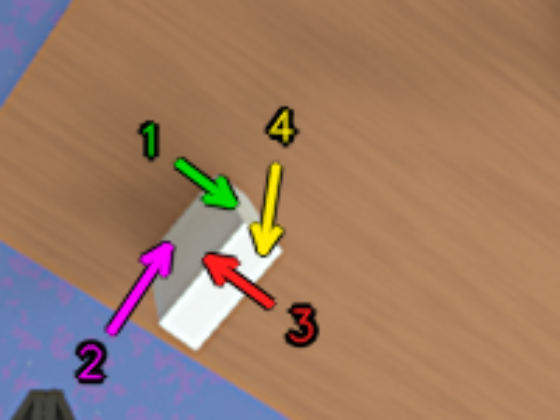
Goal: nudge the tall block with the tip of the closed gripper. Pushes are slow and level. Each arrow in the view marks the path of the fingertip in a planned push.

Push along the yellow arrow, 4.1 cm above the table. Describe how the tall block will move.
It slides, and turns clockwise by about 20° (seen from above).
